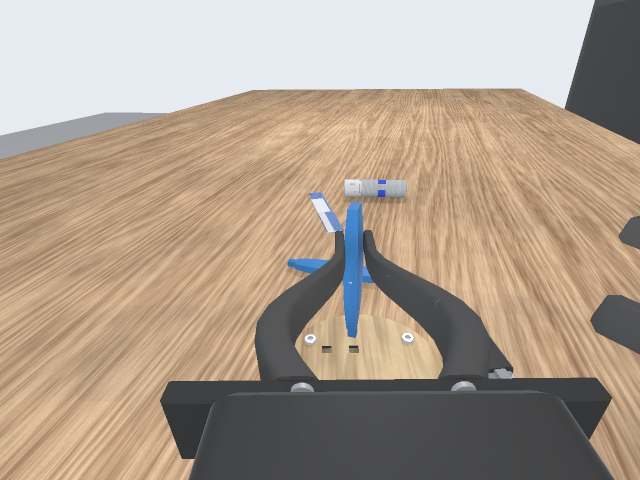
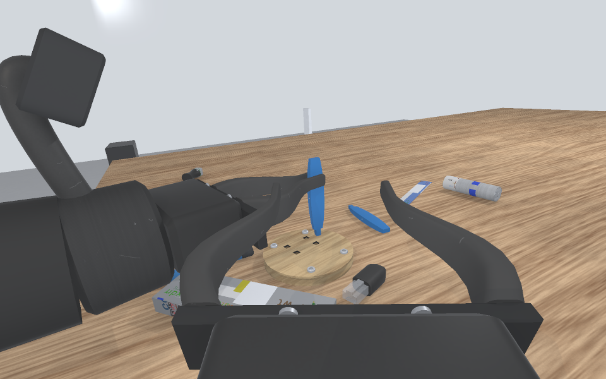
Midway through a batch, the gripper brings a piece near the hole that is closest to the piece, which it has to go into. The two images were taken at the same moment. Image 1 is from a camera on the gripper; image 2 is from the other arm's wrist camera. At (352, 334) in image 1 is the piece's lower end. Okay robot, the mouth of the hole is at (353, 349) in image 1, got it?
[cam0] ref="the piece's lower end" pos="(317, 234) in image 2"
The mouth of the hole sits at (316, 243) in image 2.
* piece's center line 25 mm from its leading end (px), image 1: (353, 295)
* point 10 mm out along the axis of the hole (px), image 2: (315, 233)
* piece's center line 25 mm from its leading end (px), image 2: (316, 209)
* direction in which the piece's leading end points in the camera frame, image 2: [0.06, 0.94, 0.33]
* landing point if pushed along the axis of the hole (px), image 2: (318, 241)
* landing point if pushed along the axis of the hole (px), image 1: (352, 344)
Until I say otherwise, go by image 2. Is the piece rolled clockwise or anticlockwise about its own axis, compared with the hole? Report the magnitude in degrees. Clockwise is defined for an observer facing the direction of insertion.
Unclear from this view: probably between 44.0° clockwise and 11.0° clockwise. A closer look or another angle would help.
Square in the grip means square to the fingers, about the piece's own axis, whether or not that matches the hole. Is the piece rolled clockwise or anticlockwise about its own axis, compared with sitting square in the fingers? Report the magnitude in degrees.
Hard to tell from this view: somewhere between 42.0° clockwise and 9.0° clockwise. A closer look or another angle would help.
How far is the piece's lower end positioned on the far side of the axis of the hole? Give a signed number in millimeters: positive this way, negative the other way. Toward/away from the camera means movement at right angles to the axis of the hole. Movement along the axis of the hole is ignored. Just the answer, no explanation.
2.6
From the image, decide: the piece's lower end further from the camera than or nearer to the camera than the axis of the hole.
further
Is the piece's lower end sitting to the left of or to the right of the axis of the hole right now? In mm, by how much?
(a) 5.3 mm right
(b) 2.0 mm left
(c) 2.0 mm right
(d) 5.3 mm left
c
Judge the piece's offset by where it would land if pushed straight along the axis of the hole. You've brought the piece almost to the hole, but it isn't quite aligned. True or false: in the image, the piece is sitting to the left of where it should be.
False
